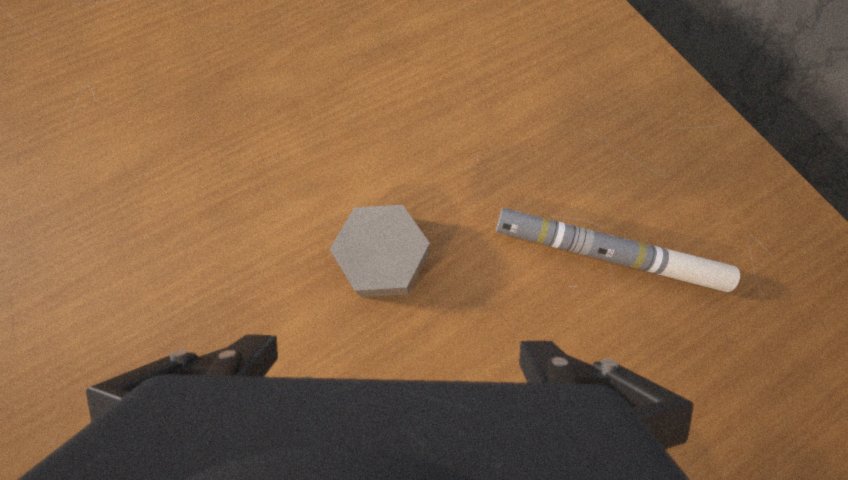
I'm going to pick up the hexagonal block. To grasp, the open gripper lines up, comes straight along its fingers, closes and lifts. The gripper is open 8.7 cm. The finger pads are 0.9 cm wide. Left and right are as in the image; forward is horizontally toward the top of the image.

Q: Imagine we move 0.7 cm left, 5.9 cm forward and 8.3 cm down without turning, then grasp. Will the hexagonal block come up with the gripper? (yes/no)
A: yes

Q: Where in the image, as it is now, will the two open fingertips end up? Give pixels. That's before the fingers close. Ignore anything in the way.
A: (325, 254) and (468, 257)
